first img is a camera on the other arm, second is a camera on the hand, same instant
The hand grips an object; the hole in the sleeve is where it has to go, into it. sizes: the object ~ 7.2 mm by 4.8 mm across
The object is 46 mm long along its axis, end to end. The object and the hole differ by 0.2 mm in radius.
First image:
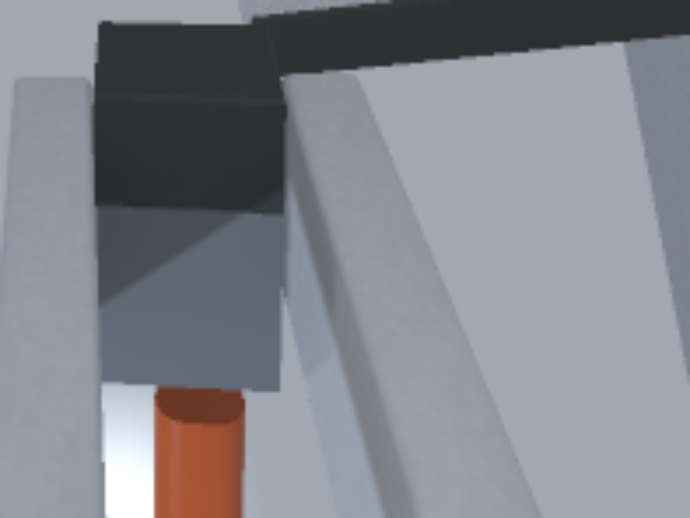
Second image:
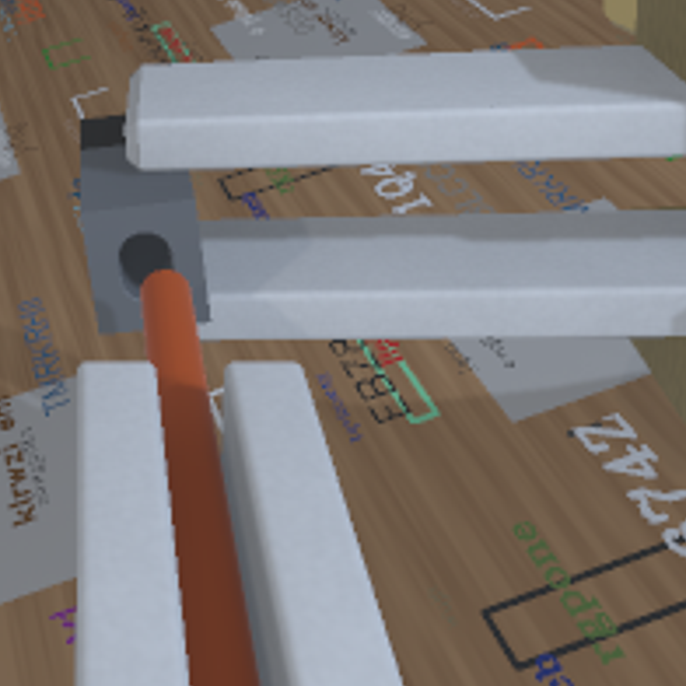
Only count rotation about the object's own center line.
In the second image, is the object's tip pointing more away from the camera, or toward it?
Away

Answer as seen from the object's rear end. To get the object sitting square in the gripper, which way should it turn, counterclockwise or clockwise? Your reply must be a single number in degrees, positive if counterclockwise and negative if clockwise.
-8

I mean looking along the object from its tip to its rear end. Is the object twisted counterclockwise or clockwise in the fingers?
Clockwise

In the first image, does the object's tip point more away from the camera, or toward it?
Toward
